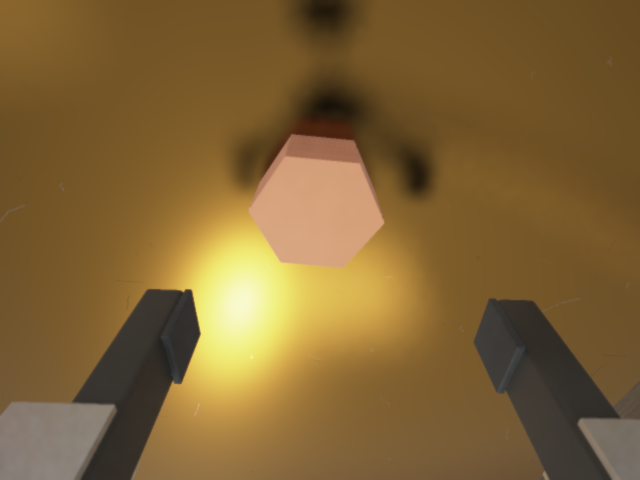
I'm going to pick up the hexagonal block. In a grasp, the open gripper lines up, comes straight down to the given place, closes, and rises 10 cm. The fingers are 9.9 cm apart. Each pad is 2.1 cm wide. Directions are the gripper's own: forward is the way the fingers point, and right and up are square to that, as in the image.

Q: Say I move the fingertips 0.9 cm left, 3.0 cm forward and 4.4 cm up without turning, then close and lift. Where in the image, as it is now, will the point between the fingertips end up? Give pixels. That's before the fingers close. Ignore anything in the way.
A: (317, 165)

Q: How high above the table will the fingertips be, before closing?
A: 3.3 cm

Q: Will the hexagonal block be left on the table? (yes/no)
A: yes
